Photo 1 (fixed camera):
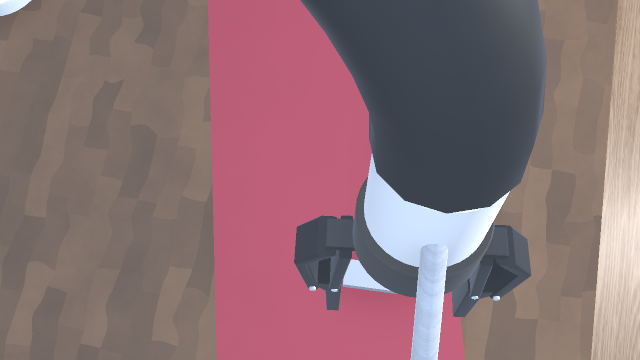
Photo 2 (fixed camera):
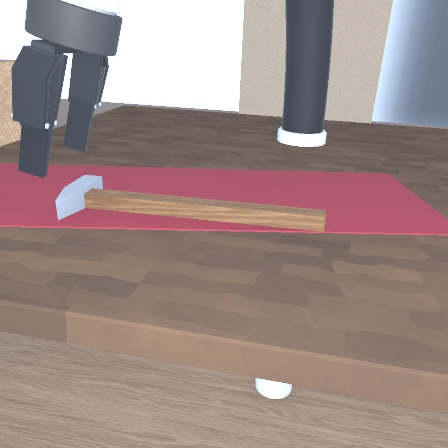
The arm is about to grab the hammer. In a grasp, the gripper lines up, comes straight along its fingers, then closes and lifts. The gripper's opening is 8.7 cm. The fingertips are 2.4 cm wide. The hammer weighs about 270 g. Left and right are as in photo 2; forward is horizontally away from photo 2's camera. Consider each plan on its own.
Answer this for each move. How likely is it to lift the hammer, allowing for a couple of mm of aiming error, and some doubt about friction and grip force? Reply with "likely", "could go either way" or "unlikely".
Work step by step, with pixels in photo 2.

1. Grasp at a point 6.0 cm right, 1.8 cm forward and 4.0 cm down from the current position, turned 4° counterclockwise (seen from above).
Open fingertips: [110, 206] and [128, 179]
Their height above the table: 1.0 cm
Way in: clear.
The fingers overlap it by 1.0 cm from their tips.
Width at the pads: 2.2 cm
Once gripped, the pads press on it head-on.
Weight: about 270 g
Center of mass: [100, 196]
The pads can hold that.
Answer: likely

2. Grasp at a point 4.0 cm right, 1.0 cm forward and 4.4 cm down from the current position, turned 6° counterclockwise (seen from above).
Open fingertips: [109, 184] and [90, 211]
Their height above the table: 0.6 cm
Way in: clear.
The fingers overlap it by 1.4 cm from their tips.
Width at the pads: 5.0 cm
Once gripped, the pads press on it about 5° from head-on.
Weight: about 270 g
Center of mass: [100, 196]
The pads can hold that.
Answer: likely

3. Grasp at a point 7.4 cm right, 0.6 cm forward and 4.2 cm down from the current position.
Open fingertips: [117, 212] and [140, 184]
Their height above the table: 0.8 cm
Way in: clear.
The fingers overlap it by 1.1 cm from their tips.
Width at the pads: 2.0 cm
Once gripped, the pads press on it head-on.
Weight: about 270 g
Center of mass: [100, 196]
The pads can hold that.
Answer: likely
